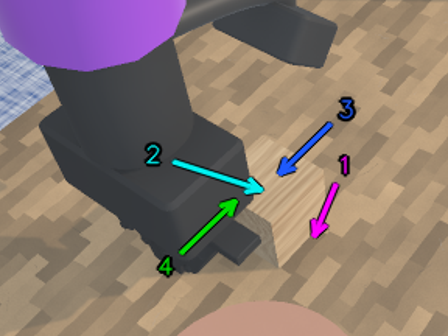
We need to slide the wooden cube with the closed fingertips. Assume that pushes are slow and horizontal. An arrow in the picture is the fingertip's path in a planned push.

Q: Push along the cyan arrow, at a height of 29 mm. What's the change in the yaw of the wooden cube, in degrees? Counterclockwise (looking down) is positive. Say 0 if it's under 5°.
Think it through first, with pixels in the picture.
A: The push goes from (174, 162) to (260, 189).
In the picture, it goes mostly right.
The center of mass is at (270, 201). Projected to the push's height, it's at (269, 192).
The push's line passes through the center of mass.
Pushing right, through the center of mass, slides it with almost no turn.
Answer: 0
